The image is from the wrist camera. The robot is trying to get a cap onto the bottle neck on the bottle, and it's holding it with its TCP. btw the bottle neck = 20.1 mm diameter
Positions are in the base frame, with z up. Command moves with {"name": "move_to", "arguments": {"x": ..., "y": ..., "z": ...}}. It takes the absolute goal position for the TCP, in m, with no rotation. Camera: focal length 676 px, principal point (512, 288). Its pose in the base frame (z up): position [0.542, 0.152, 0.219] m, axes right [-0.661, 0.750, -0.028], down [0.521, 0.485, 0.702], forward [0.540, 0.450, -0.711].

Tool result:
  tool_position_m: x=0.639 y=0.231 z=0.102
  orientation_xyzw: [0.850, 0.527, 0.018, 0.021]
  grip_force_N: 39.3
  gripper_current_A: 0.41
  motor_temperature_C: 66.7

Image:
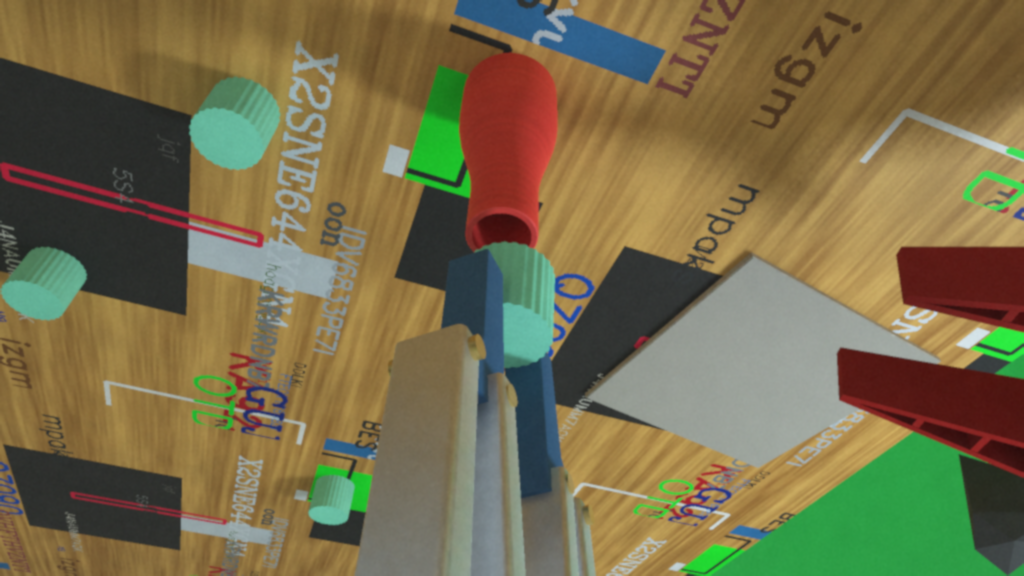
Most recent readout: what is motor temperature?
66.7 C
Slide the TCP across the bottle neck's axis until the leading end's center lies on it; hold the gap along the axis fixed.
{"name": "move_to", "arguments": {"x": 0.637, "y": 0.227, "z": 0.102}}
